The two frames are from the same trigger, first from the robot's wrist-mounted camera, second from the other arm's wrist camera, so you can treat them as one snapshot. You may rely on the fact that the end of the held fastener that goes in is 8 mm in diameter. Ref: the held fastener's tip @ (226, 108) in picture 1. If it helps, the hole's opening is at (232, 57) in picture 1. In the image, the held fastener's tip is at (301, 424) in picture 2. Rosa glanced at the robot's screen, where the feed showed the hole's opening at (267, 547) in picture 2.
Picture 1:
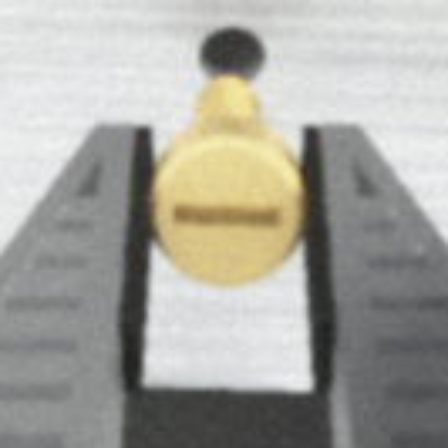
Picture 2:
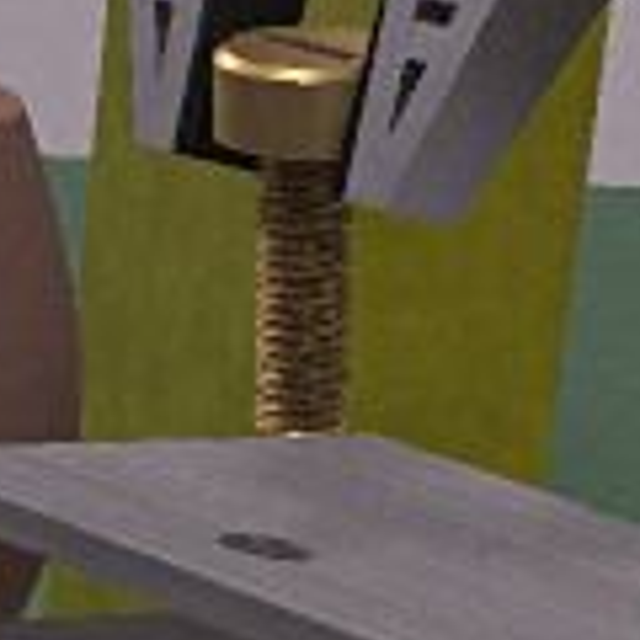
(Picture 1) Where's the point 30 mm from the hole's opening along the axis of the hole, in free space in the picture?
(232, 199)

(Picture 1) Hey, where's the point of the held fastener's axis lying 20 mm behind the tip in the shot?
(227, 169)

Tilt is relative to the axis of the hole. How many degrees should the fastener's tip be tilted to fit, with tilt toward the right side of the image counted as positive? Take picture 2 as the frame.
-8°

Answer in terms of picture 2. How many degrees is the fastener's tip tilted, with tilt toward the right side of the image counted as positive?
8°

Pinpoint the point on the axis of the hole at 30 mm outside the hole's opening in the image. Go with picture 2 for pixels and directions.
(330, 195)

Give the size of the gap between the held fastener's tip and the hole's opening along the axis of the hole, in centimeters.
1.1

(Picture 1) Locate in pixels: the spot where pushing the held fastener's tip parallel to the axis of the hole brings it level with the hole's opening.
(226, 62)

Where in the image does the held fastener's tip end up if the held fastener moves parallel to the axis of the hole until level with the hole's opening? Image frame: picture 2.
(279, 549)

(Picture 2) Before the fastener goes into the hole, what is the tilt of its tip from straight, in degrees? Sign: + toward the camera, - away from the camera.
-10°

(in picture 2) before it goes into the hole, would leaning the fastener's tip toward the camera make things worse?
no

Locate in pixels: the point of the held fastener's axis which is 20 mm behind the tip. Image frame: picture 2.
(305, 193)

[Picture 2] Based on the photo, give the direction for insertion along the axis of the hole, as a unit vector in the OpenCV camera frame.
[-0.16, 0.97, 0.21]

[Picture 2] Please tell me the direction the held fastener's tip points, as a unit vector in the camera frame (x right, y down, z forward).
[0.01, 0.93, 0.37]

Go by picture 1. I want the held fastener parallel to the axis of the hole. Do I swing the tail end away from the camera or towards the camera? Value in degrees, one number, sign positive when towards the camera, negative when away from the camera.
-13

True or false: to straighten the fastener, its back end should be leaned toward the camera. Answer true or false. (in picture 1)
false
